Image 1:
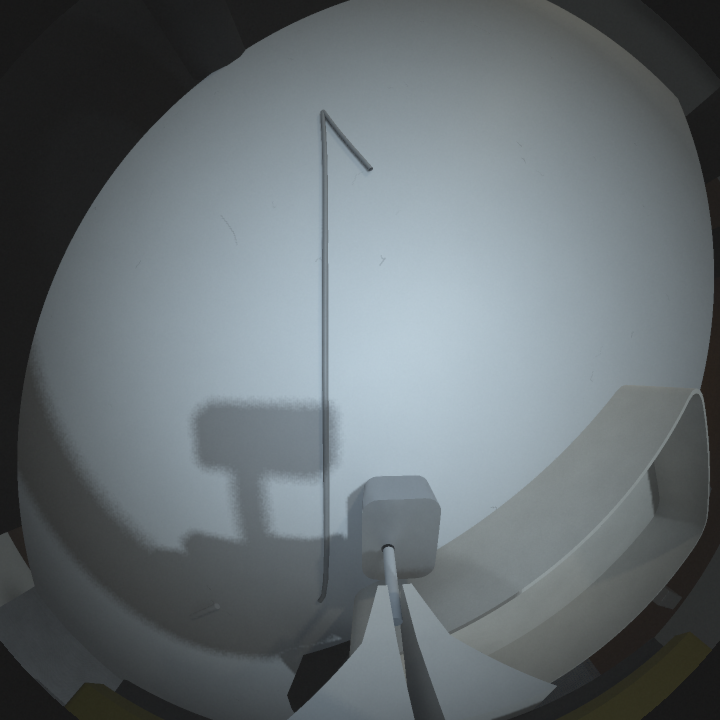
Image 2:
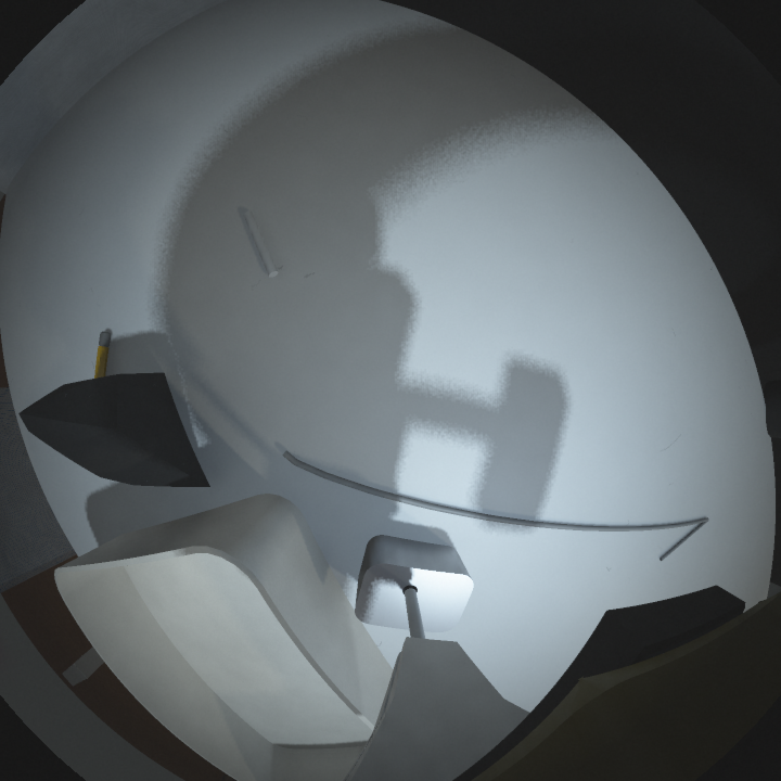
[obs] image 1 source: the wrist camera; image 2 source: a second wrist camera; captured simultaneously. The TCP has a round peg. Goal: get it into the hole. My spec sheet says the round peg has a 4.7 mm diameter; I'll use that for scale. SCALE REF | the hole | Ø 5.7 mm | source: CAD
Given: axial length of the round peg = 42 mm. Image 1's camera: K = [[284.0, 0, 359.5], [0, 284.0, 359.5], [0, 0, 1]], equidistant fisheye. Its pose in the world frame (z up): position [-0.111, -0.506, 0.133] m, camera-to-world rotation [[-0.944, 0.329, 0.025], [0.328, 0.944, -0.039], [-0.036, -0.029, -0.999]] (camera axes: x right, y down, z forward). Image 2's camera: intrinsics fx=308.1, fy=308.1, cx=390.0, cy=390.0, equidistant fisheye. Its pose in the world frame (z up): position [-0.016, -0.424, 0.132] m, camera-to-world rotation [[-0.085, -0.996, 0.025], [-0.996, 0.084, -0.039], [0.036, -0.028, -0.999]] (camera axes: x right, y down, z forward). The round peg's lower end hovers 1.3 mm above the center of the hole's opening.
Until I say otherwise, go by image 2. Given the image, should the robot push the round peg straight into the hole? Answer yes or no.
Yes. It's lined up and straight, so guide it straight in.
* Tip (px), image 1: (388, 550)
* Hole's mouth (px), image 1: (387, 549)
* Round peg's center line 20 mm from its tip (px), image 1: (391, 580)
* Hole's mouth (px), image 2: (410, 590)
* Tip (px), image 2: (410, 593)
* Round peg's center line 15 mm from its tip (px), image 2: (414, 616)
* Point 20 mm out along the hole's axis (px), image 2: (415, 622)
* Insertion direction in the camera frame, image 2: [-0.04, 0.03, 1.00]
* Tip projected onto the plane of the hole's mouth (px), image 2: (410, 591)
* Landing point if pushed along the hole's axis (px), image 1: (388, 549)
